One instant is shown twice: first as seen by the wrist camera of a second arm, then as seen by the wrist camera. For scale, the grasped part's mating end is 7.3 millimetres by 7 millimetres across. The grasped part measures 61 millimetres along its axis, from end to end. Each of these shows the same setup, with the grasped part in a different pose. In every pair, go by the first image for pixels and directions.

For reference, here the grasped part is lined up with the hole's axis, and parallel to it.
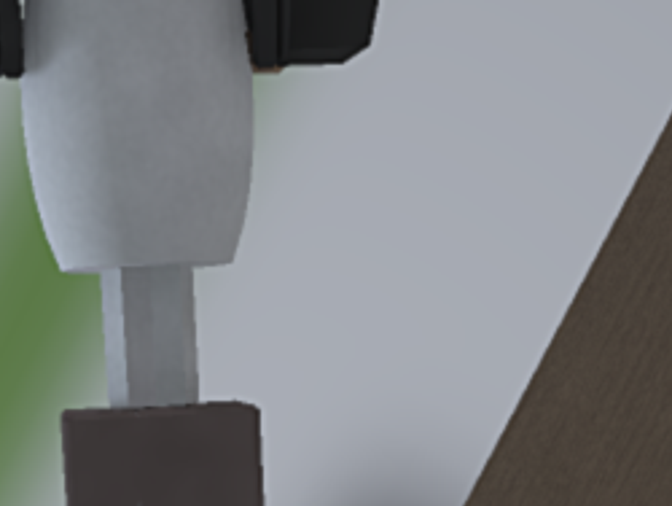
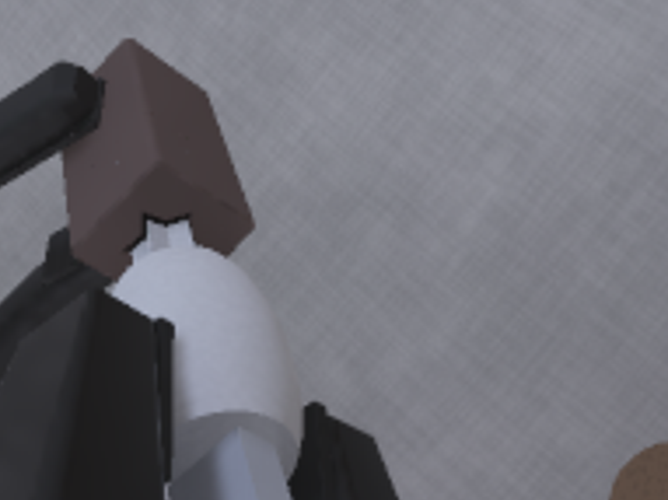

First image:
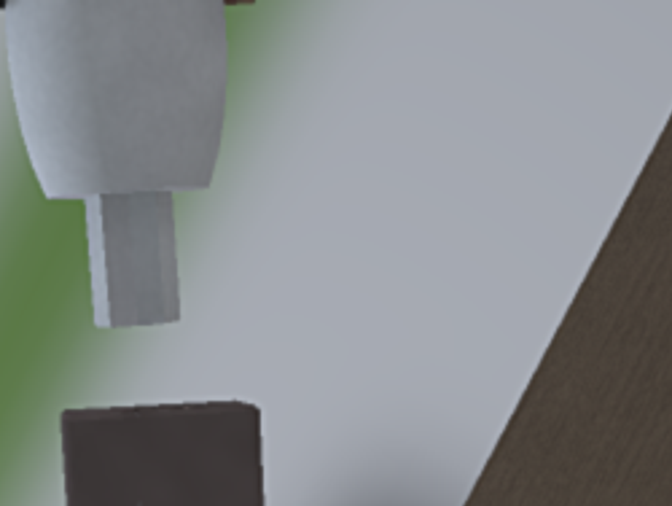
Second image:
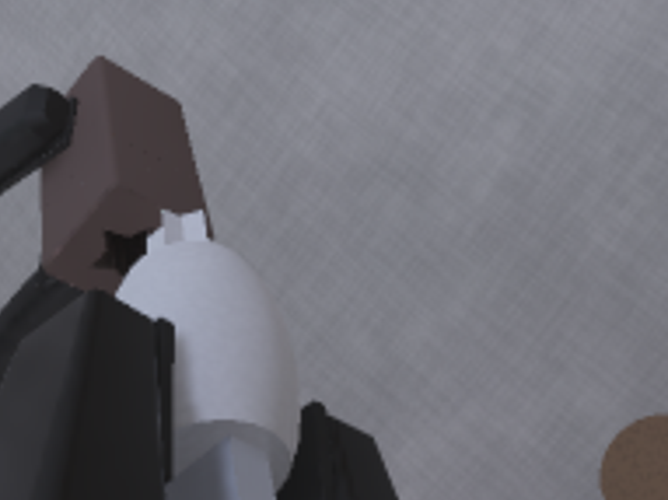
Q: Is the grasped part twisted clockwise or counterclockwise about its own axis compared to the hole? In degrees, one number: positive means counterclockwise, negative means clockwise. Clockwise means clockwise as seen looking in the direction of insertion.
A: -4

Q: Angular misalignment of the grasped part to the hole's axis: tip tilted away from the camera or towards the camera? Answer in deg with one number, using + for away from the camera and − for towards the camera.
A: +3

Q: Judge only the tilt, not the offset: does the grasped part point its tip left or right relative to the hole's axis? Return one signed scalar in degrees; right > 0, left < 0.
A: +1

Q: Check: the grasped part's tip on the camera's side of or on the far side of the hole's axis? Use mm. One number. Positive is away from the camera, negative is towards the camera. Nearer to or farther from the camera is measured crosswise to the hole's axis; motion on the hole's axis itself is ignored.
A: +9.6

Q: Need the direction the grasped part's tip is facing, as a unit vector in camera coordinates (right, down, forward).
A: [0.07, 0.97, 0.22]

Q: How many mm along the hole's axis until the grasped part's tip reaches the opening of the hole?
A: 6.6 mm
